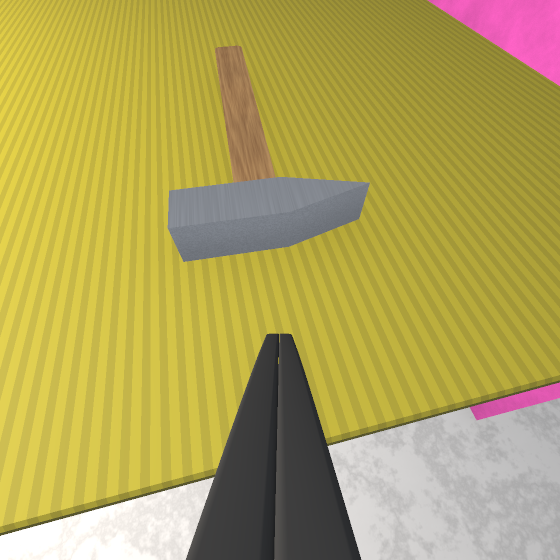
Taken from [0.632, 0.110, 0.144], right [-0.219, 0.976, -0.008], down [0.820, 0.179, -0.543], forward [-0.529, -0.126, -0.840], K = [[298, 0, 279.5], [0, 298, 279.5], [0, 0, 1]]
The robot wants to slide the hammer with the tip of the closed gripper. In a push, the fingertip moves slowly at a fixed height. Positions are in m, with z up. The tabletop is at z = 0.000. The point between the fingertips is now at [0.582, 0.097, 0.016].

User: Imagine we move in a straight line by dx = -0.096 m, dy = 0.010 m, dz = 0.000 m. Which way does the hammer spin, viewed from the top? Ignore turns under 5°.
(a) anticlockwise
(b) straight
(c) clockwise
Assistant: a

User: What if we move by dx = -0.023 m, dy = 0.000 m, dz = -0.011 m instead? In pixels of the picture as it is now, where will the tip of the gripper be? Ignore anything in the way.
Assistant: [288, 305]
